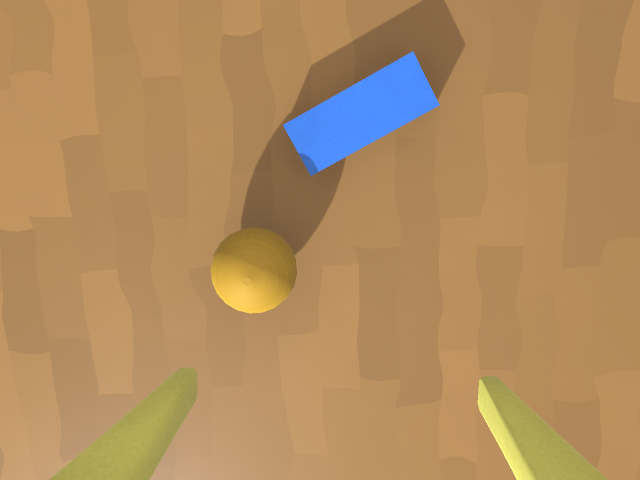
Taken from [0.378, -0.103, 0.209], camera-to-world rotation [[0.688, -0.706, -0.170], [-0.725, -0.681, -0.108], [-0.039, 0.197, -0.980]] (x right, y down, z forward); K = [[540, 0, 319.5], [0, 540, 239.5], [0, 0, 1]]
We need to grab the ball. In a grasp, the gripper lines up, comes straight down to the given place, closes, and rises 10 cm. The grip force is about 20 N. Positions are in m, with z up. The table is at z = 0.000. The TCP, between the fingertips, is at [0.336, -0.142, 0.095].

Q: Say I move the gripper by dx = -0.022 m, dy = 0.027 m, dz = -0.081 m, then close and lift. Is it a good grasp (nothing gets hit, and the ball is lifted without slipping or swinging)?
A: Yes.

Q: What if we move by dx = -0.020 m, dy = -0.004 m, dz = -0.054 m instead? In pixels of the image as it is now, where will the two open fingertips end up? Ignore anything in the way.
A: [210, 357] and [401, 362]

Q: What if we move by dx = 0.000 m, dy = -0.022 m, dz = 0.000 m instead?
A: [265, 443] and [543, 452]
